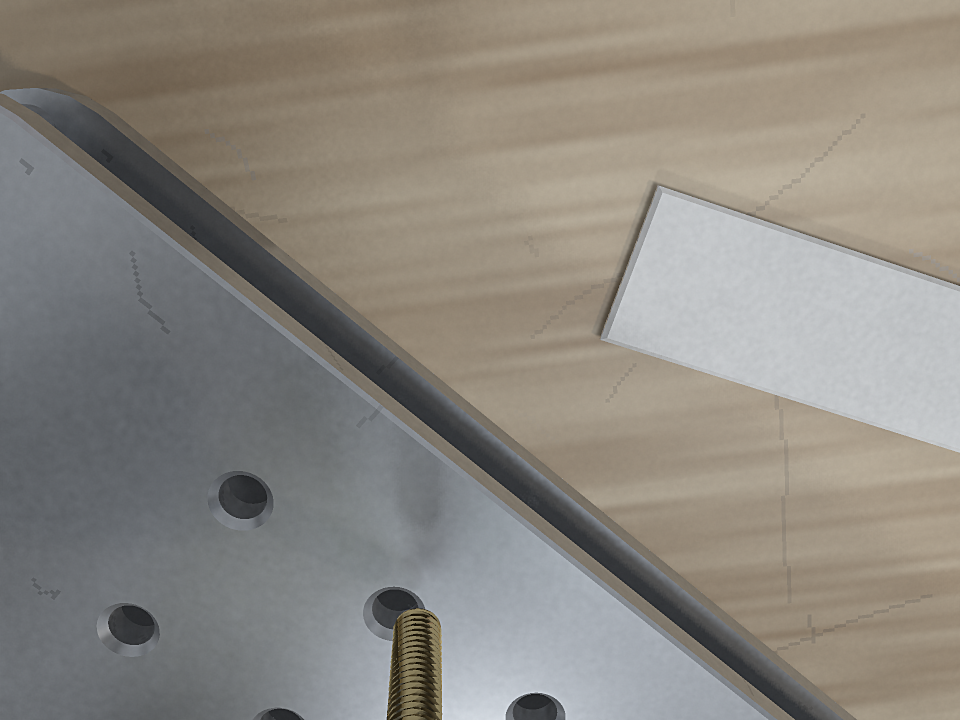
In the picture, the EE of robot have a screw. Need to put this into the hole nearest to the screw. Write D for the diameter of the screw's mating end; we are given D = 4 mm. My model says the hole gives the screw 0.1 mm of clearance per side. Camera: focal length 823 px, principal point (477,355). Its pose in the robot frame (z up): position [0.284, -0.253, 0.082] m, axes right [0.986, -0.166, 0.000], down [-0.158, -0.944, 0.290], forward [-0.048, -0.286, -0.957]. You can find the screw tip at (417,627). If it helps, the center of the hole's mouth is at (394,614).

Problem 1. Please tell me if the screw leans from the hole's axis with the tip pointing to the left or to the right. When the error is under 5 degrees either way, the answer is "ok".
ok
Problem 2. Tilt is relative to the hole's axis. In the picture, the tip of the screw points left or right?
left
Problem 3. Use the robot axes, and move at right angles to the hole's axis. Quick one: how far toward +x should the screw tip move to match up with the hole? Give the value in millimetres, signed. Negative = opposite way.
-3
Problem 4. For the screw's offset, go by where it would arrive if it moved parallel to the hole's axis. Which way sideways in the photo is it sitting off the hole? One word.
right
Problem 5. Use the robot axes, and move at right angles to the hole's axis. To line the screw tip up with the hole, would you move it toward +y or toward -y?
-y
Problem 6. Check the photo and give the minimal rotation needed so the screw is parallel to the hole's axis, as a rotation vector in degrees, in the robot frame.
[0, -3, 0]
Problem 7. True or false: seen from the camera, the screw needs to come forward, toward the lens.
False
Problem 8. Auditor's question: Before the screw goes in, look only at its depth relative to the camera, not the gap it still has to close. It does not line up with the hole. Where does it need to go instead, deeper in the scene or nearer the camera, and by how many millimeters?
Deeper in the scene, 3 mm
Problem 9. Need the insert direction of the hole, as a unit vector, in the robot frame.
[0.00, 0.00, -1.00]
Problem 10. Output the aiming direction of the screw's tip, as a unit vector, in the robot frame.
[-0.05, 0.01, -1.00]
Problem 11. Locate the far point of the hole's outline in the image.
(391,634)
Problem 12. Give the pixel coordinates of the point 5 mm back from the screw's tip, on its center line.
(416,667)
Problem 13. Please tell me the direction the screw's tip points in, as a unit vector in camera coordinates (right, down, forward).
[-0.05, -0.29, 0.96]
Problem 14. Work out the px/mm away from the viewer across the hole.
9.6
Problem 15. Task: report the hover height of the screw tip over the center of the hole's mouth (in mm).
6
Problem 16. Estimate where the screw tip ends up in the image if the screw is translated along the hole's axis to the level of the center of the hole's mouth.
(422,589)
